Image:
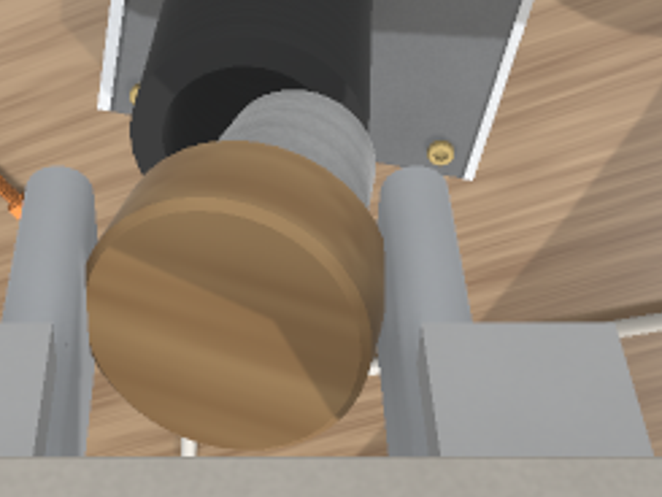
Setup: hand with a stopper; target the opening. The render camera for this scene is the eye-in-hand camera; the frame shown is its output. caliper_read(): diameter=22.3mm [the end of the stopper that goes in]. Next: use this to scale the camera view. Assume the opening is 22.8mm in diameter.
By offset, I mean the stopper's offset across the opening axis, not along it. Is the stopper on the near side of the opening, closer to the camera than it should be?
Yes

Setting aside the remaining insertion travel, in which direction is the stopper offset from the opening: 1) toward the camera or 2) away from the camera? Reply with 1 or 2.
1

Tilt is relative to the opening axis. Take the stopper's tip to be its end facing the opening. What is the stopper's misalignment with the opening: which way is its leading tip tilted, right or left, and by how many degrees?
Right, 9.7 degrees

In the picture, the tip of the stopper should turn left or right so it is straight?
left

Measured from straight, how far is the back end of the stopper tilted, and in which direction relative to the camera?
6.4°, toward the camera

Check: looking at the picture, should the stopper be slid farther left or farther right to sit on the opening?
Farther left

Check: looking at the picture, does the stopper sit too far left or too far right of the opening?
Too far right
